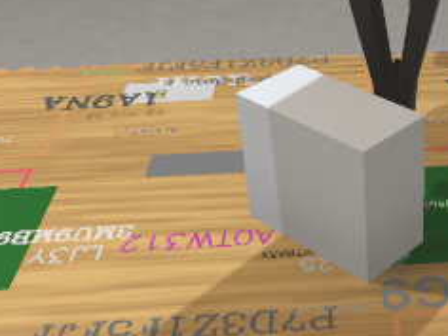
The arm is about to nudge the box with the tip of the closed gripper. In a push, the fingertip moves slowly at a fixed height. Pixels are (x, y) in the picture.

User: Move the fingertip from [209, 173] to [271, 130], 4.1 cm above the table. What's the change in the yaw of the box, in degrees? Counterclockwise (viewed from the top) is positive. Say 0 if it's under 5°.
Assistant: -29
